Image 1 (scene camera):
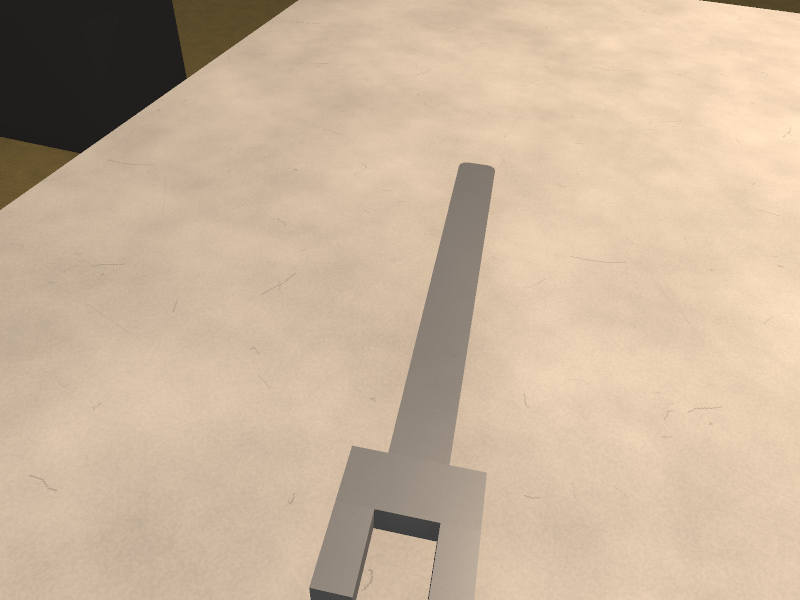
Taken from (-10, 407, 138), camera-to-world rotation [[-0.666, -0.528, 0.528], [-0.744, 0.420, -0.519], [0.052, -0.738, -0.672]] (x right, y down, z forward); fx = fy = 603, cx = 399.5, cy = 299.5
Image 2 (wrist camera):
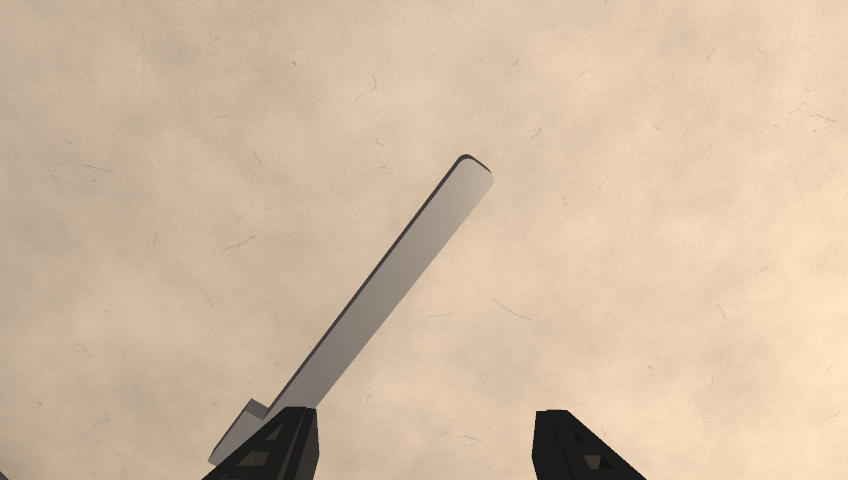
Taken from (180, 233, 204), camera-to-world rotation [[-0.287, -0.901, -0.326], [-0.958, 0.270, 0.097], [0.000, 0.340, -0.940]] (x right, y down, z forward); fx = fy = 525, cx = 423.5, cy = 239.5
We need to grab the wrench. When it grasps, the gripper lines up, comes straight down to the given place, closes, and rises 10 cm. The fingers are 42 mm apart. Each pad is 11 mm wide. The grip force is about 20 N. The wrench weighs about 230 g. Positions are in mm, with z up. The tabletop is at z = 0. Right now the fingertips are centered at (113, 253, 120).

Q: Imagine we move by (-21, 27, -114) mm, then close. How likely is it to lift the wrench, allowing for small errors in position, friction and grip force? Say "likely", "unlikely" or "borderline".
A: borderline
